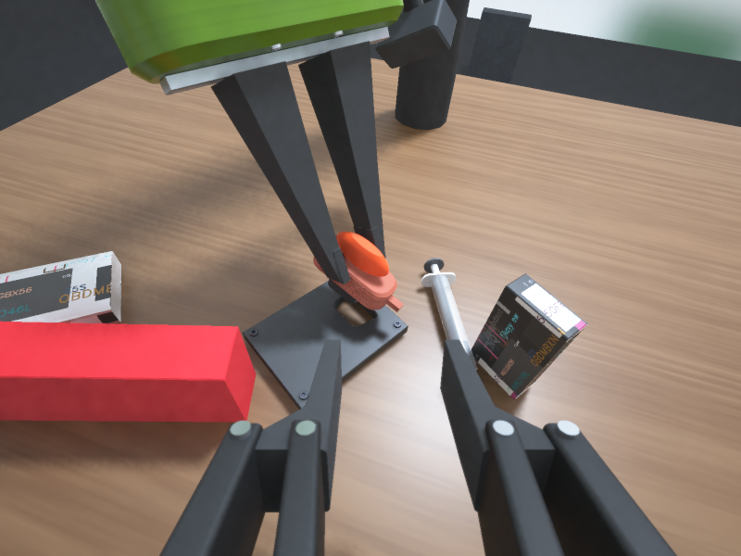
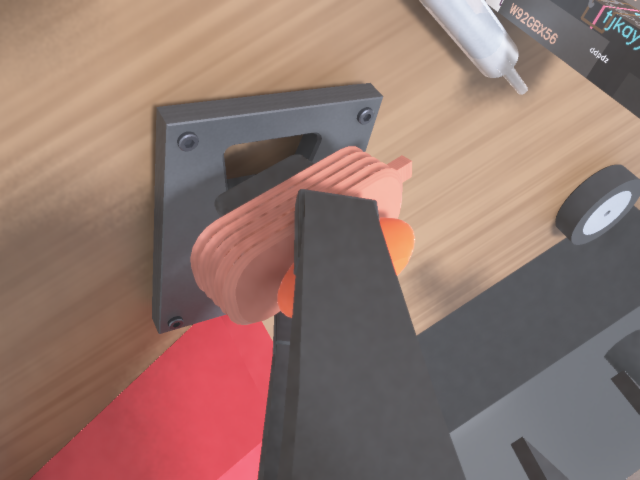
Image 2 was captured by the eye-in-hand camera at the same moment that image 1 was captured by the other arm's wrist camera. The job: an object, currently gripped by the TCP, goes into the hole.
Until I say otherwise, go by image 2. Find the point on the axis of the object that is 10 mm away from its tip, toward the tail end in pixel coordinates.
(283, 215)
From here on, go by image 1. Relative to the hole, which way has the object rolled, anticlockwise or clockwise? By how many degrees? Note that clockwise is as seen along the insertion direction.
anticlockwise, 12.7°
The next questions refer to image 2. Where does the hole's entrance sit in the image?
(270, 166)
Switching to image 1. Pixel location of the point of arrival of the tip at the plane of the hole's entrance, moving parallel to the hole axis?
(346, 299)
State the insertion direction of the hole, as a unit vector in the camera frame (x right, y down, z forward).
[-0.06, 0.65, 0.76]
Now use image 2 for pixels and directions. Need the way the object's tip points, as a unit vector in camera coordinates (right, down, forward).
[-0.65, -0.49, 0.58]
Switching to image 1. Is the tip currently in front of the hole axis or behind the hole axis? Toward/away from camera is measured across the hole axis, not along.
behind
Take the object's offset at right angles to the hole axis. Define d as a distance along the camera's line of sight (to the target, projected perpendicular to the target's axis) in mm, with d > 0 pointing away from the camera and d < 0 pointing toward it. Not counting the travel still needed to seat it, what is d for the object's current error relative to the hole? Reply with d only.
8
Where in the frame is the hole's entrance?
(353, 308)
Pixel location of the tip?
(346, 288)
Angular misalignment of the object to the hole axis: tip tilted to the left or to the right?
left
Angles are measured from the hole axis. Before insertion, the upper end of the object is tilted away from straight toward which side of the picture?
Right
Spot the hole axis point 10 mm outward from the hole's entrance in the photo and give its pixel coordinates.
(354, 300)
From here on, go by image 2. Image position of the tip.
(261, 198)
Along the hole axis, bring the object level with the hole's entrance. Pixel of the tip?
(241, 169)
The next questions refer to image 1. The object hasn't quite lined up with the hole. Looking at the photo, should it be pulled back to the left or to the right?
It should be pulled back to the right.
